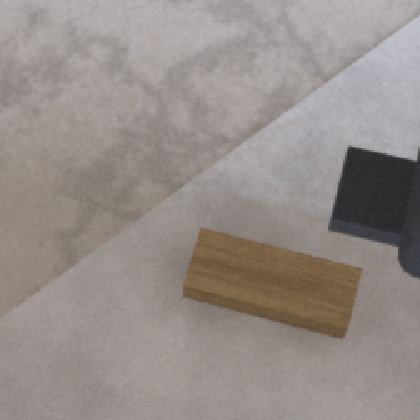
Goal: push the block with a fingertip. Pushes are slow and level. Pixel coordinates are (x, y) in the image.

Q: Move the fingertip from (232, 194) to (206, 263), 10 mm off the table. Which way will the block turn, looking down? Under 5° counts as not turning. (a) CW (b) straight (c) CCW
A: c
